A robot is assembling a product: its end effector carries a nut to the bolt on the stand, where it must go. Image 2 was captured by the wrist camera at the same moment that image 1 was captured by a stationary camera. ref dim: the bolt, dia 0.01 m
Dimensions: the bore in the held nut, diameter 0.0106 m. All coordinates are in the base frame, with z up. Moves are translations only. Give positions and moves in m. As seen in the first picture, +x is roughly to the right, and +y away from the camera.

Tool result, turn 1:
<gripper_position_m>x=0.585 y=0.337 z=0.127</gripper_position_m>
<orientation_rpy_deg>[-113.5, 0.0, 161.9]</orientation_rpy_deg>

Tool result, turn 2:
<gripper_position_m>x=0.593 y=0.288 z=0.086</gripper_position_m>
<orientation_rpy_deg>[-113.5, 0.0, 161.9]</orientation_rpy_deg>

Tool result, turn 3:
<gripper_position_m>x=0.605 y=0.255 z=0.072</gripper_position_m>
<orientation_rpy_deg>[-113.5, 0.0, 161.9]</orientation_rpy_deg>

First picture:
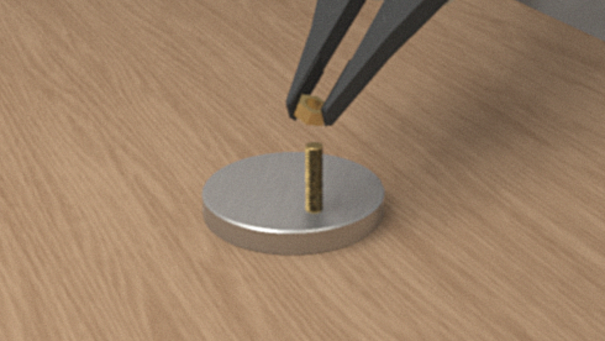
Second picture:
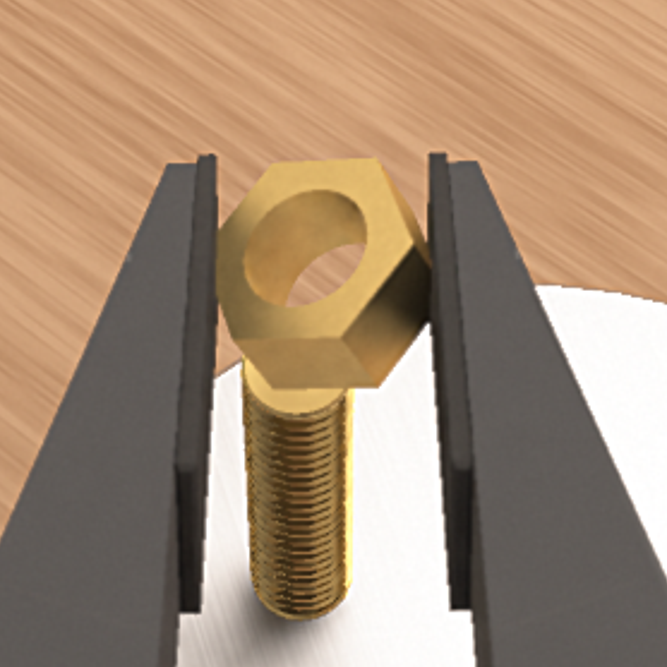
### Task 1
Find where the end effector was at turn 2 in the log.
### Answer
x=0.593 y=0.288 z=0.086
